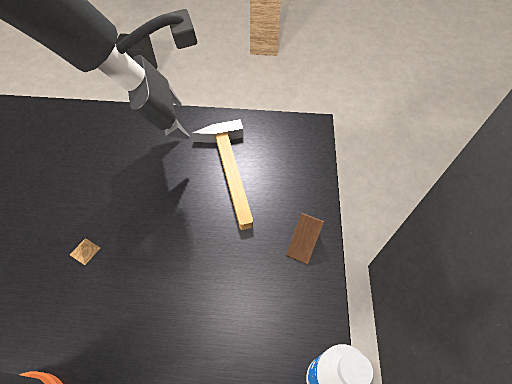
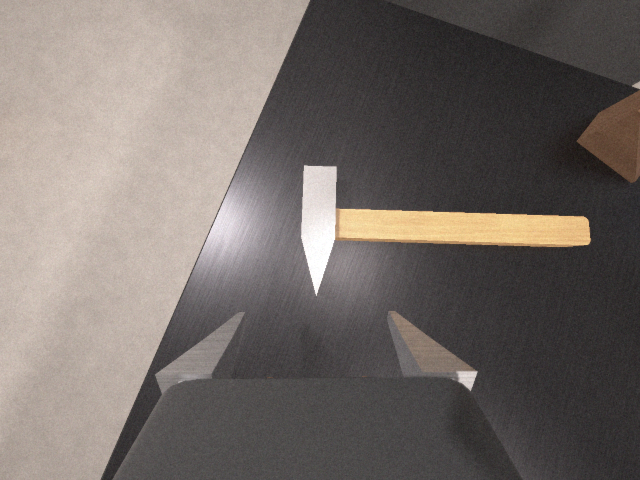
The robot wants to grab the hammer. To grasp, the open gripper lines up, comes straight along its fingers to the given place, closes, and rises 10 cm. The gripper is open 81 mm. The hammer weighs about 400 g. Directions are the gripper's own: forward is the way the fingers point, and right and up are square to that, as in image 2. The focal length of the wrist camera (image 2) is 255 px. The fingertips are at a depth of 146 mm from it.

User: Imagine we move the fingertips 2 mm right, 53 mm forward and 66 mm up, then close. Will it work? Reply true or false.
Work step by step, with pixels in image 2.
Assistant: Open fingertips: (257, 182) and (380, 182)
Their height above the table: 45 mm
Way in: clear.
Between the pads: nothing. They close 22 mm short of it.
Answer: false

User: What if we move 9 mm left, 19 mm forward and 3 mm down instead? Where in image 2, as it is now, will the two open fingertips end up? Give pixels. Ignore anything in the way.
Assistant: (240, 299) and (366, 299)

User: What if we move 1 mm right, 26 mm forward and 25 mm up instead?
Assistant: (253, 256) and (382, 256)

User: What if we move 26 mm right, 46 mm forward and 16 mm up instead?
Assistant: (297, 254) and (410, 254)

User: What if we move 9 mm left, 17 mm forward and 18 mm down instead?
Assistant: (242, 320) and (364, 319)

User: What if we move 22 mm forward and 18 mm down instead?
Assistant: (257, 315) and (376, 314)

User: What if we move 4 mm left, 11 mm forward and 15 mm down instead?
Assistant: (247, 322) and (374, 321)
